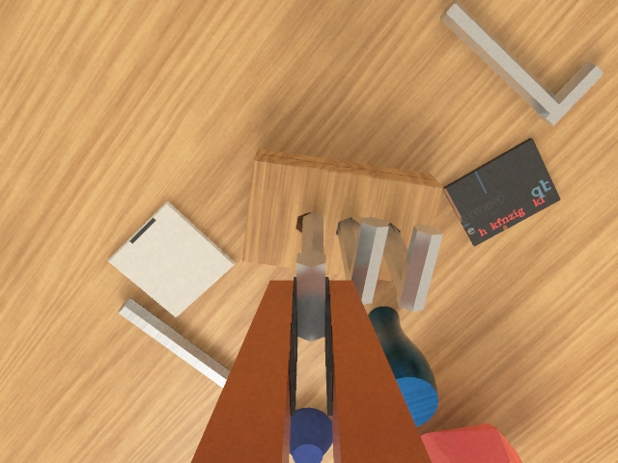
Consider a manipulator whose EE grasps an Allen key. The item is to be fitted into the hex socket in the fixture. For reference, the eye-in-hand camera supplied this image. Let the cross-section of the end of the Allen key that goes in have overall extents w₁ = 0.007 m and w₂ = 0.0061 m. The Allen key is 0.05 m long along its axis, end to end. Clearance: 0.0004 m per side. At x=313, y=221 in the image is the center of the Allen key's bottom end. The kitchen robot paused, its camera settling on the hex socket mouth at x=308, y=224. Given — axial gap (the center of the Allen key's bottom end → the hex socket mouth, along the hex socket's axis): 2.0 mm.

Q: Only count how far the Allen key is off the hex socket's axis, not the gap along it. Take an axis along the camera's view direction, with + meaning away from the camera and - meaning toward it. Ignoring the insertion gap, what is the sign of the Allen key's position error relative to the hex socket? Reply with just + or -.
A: -

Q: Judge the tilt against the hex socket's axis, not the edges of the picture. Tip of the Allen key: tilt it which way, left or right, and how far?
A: 2° to the left

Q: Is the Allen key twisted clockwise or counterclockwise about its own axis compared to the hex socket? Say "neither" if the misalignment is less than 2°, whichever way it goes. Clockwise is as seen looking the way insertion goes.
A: Counterclockwise

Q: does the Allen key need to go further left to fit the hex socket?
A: yes

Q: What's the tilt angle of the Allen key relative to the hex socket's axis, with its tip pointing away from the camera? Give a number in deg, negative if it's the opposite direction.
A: -9

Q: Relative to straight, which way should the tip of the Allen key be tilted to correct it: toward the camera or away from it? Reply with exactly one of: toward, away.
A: away
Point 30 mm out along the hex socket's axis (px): x=309, y=264
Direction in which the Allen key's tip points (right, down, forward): [0.01, -0.50, 0.87]
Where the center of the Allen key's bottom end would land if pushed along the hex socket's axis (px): x=313, y=219
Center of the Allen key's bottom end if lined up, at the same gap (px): x=308, y=226
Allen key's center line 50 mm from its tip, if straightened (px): x=317, y=300
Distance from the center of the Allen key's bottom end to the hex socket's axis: 2.2 mm
